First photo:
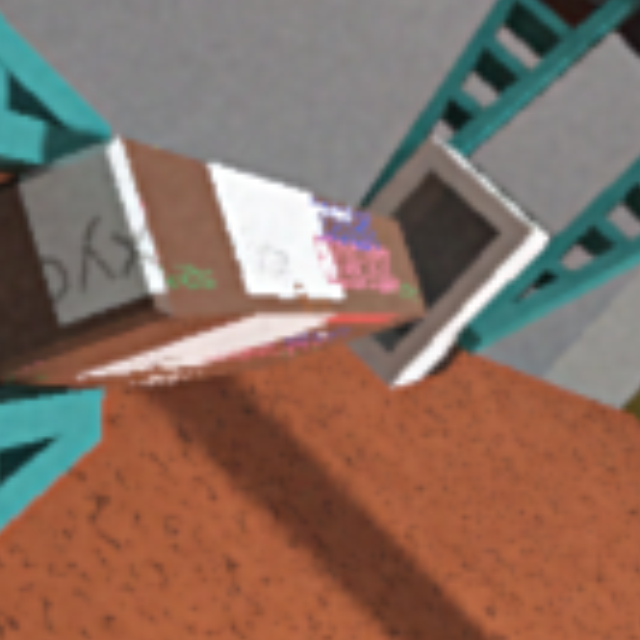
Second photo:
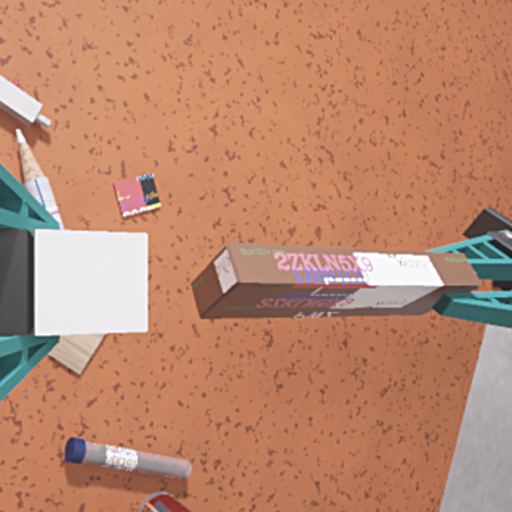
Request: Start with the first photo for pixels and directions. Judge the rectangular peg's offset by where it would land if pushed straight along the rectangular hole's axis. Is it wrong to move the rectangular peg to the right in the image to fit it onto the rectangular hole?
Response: No
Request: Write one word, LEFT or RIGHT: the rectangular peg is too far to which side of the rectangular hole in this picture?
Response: LEFT
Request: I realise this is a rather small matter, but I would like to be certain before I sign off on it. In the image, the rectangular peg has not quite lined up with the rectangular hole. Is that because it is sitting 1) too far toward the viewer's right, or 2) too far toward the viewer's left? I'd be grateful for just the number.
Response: 2
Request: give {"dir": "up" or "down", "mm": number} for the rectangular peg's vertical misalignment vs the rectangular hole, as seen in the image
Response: {"dir": "down", "mm": 5.1}
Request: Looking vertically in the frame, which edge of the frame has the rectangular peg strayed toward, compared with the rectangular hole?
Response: The bottom edge
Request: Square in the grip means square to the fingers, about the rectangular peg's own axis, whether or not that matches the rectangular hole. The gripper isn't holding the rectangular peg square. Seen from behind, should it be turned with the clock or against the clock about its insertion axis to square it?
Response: It should be turned with the clock.
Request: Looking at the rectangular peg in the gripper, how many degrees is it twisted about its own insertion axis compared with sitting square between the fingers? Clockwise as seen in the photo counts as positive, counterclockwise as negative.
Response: -20°
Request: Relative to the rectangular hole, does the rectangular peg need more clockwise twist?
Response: No.
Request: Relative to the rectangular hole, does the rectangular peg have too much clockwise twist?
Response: Yes.
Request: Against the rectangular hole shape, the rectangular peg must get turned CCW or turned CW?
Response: CCW
